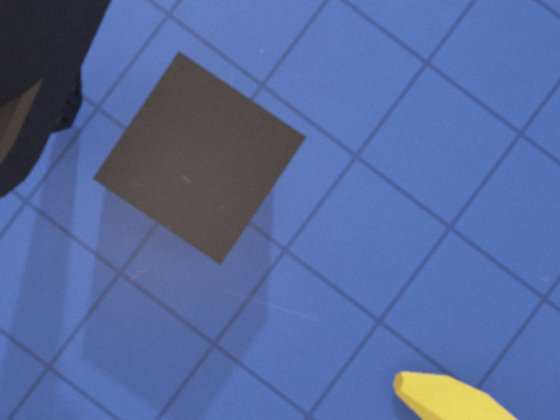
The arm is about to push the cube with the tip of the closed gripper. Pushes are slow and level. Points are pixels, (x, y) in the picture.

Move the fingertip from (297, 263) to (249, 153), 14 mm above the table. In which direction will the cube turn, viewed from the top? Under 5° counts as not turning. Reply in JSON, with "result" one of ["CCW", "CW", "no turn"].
{"result": "CCW"}
